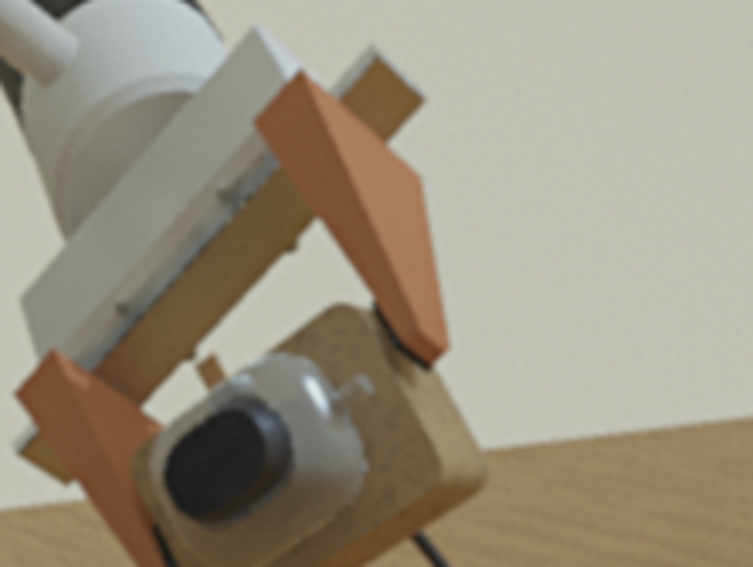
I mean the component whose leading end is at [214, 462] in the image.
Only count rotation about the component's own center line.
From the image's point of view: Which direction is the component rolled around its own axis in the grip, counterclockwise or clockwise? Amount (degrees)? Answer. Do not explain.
11.0 degrees clockwise
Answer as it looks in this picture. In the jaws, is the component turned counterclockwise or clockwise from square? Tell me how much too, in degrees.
11.0 degrees clockwise
